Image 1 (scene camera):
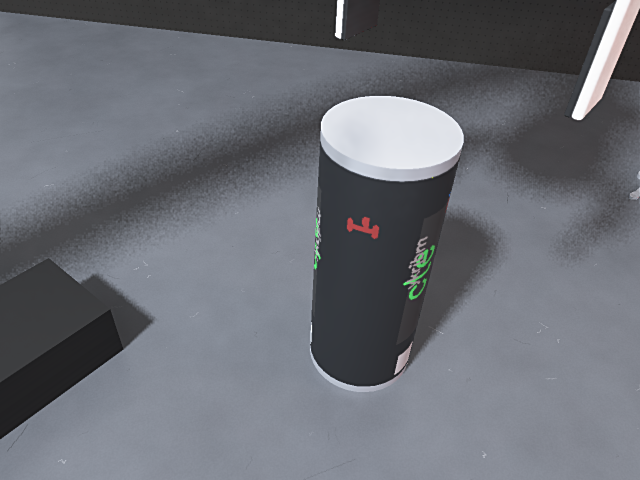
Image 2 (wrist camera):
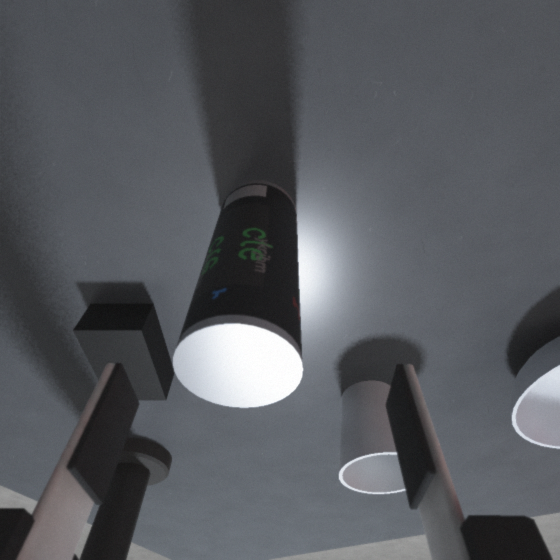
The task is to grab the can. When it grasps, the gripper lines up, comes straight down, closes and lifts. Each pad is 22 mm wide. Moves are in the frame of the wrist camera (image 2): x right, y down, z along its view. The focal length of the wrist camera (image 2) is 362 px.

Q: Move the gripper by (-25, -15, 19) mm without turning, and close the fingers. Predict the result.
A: It slips out of the fingers as they lift.

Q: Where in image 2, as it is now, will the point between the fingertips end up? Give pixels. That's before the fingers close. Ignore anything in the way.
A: (196, 329)
